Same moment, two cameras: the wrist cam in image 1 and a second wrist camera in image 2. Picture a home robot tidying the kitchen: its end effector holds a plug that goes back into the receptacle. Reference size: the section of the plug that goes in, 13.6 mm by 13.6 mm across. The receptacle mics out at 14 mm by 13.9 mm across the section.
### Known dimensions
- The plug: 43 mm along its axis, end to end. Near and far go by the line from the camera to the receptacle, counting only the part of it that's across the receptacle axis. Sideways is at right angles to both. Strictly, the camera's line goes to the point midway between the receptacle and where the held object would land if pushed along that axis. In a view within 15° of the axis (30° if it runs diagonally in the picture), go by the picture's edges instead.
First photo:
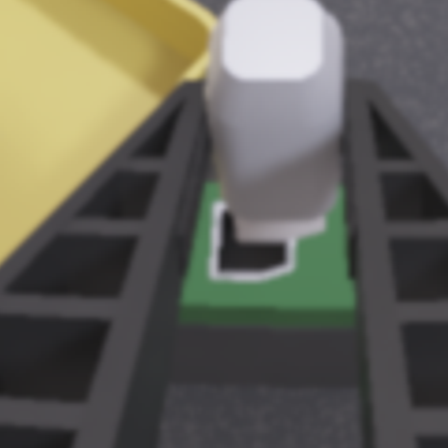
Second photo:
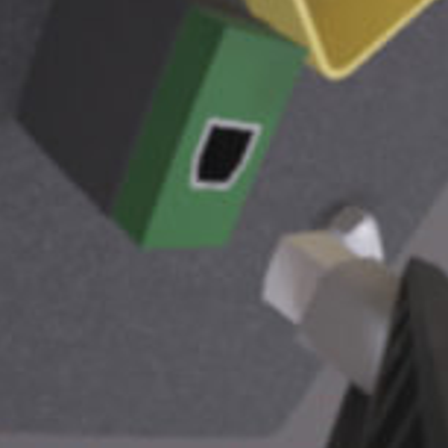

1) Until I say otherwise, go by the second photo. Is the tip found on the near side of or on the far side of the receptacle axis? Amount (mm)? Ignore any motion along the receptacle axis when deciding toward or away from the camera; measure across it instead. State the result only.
3.0 mm to the near side

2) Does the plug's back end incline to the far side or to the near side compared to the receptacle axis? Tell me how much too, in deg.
5.5 degrees to the far side

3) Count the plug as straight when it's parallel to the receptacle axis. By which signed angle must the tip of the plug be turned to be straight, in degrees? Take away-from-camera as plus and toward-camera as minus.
+5.5°

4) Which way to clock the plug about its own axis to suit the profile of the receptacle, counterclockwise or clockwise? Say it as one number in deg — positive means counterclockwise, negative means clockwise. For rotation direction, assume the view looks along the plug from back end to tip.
-0.8

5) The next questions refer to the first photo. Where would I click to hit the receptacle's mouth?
(253, 241)

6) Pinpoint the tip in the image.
(281, 204)

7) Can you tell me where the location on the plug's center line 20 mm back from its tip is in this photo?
(278, 136)

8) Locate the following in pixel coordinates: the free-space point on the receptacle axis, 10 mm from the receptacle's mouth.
(250, 222)

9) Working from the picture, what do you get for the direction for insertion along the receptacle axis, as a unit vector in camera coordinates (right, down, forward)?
[0.00, 0.56, 0.83]

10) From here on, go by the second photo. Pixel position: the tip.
(289, 263)

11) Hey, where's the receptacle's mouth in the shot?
(222, 155)

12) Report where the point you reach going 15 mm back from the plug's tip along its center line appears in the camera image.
(348, 306)

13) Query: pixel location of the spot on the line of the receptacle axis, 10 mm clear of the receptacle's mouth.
(250, 177)

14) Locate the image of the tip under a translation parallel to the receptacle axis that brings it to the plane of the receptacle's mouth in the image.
(191, 180)

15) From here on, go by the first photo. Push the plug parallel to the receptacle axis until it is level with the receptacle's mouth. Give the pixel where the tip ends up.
(286, 272)
